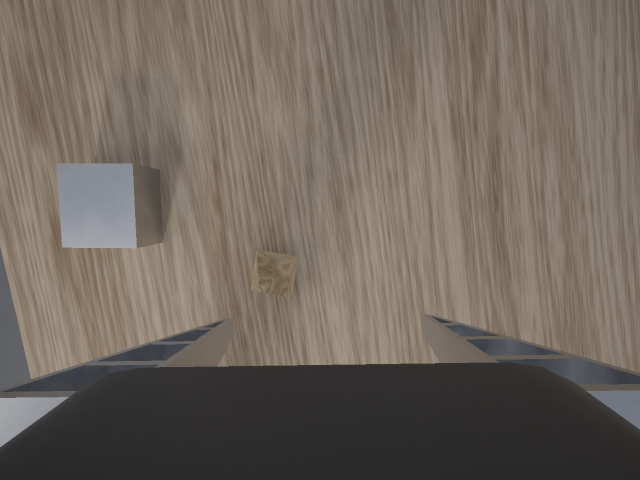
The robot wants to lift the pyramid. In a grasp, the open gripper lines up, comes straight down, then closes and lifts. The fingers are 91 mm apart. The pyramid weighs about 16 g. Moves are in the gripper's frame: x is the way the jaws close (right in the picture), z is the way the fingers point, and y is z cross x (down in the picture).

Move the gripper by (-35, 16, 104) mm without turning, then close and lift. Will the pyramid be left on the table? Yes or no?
Yes
